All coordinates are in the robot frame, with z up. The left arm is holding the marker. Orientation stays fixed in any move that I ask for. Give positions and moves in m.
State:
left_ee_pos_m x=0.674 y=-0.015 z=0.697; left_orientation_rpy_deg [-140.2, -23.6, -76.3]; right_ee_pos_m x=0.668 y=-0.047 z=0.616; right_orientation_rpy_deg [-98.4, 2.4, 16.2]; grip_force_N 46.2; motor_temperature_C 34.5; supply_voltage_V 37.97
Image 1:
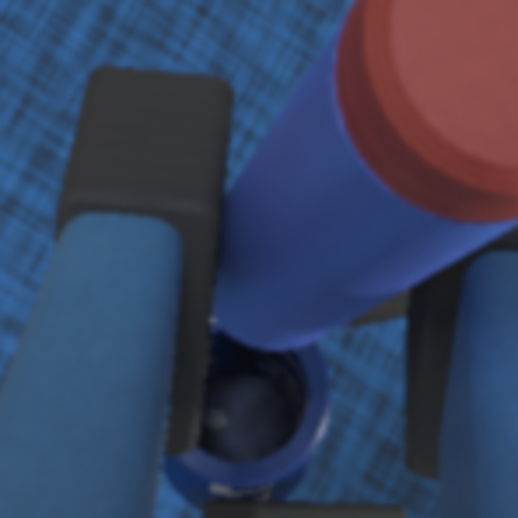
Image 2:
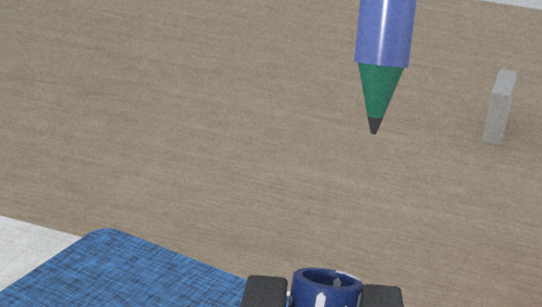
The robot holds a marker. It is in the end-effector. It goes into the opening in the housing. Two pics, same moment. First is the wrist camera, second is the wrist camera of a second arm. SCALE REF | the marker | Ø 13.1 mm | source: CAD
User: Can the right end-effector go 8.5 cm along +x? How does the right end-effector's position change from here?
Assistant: x=0.085 y=0.000 z=0.000
